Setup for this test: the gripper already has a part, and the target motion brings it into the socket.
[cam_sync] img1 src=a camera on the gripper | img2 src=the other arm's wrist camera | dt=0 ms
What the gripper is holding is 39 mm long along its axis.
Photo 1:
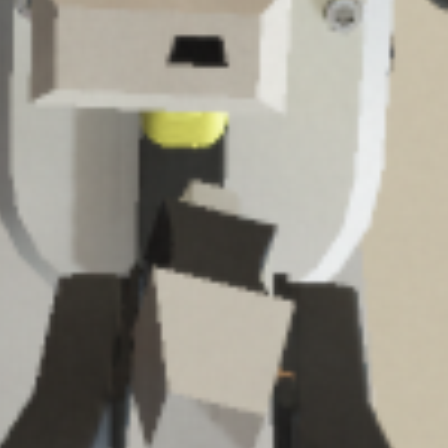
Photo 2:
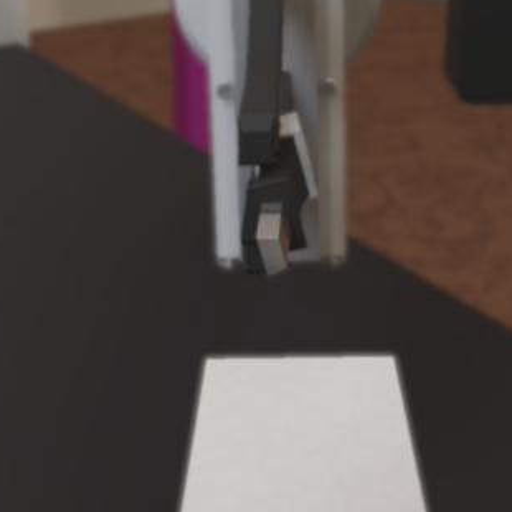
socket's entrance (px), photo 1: x=197, y=51
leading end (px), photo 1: x=211, y=198
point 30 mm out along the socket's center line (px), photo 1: x=187, y=183
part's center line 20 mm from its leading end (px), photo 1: x=209, y=305
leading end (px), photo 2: x=272, y=255
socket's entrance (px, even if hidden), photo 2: x=306, y=435
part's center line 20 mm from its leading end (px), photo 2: x=281, y=181
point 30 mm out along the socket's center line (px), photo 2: x=301, y=252
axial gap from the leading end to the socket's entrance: 25.8 mm
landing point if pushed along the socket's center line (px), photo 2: x=265, y=414
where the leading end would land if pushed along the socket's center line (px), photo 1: x=216, y=83
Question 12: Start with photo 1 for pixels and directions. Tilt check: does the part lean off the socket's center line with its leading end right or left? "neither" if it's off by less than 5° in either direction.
neither
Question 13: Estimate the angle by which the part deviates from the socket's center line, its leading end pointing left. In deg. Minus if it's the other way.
+0.6
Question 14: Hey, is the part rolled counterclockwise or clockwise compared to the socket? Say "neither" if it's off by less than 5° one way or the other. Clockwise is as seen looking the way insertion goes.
clockwise
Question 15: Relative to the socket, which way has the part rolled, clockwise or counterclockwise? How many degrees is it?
13.8° clockwise
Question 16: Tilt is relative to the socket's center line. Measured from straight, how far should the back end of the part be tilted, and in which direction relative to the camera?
2.1°, away from the camera
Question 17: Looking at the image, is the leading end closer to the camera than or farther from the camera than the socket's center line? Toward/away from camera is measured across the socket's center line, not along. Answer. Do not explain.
farther
